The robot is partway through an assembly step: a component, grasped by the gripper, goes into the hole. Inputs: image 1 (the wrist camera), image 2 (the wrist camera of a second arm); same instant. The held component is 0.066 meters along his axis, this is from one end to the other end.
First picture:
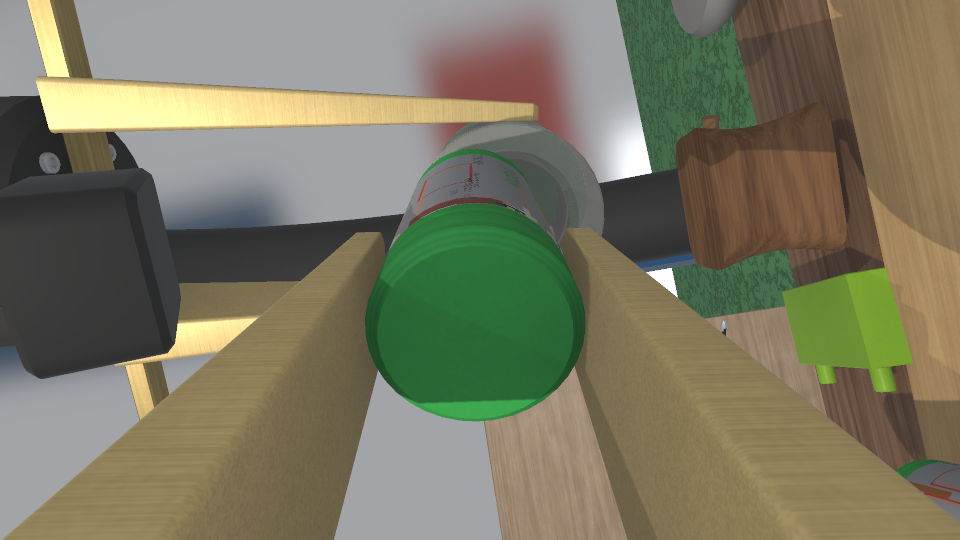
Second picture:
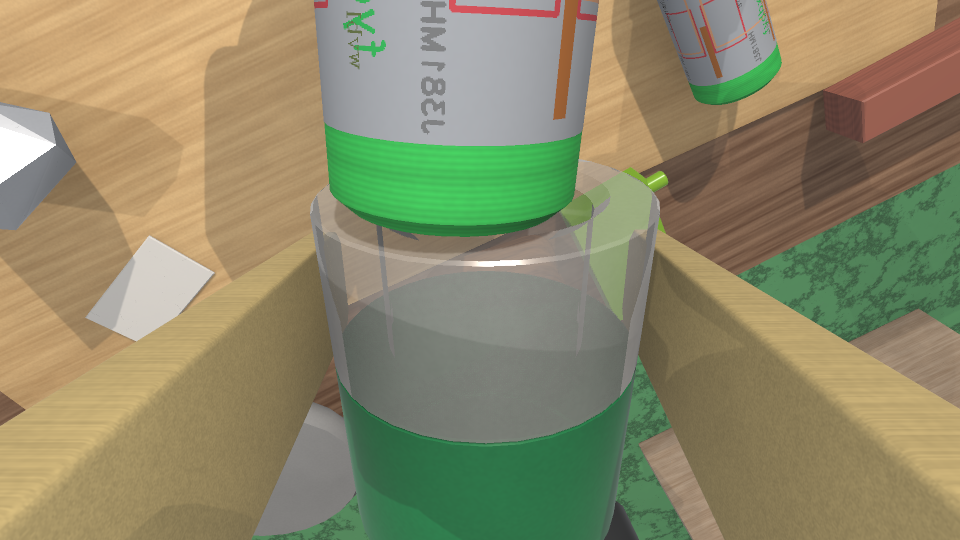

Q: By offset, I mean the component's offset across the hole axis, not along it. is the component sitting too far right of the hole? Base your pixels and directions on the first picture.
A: no

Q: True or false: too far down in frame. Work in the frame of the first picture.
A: False

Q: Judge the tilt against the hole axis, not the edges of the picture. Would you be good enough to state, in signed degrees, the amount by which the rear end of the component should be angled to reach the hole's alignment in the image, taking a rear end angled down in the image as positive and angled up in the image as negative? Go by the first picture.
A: -3°

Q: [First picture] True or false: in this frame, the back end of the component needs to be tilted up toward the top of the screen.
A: True
